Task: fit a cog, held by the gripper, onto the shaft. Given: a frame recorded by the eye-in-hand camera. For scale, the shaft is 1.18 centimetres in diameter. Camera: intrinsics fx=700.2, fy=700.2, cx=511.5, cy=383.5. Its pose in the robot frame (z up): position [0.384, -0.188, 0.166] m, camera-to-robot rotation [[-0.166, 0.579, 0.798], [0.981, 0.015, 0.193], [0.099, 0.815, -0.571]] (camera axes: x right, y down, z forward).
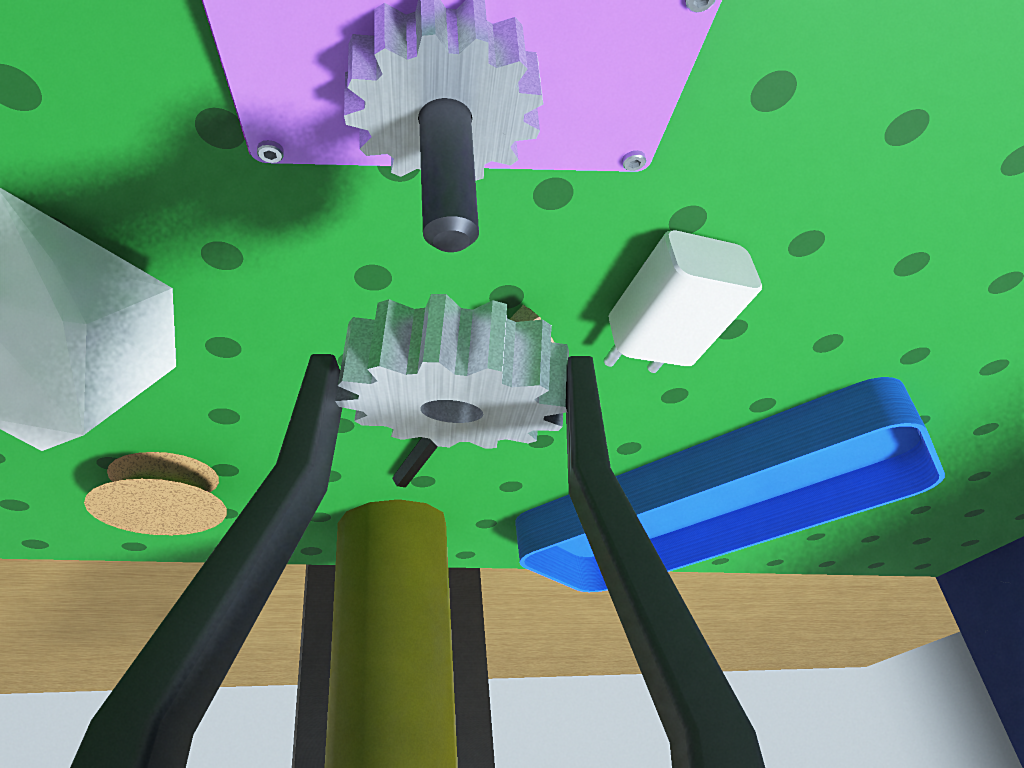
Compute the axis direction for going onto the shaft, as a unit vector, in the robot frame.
[-0.20, -0.01, -0.98]

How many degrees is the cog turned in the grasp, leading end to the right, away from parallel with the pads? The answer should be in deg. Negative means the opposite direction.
2.5

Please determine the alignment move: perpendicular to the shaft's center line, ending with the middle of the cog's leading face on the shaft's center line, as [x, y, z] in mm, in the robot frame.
[-5.0, -0.8, 1.0]

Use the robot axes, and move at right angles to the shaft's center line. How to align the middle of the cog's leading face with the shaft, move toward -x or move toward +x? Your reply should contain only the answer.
-x

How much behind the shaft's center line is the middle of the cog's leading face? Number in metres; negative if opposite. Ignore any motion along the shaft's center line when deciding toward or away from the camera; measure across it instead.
0.0051

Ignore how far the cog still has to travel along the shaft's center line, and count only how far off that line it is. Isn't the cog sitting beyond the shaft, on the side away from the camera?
Yes

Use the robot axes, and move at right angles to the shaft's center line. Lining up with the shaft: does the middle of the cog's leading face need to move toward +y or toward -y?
-y

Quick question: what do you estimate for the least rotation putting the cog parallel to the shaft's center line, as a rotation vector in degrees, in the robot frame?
[-7, -1, 2]

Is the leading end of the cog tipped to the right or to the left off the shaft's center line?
right

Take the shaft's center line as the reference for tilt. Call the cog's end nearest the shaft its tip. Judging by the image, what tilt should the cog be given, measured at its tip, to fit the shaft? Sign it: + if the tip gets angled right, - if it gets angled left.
-7.7°
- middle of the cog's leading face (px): x=457, y=351
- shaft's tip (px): x=451, y=241
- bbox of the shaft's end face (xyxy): [432, 230, 470, 252]
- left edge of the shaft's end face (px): x=432, y=242
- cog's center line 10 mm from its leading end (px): x=453, y=397
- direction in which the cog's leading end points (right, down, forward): [0.06, -0.92, 0.40]
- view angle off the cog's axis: 64.2°
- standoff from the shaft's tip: 0.0231 m
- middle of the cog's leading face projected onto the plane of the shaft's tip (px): x=452, y=255
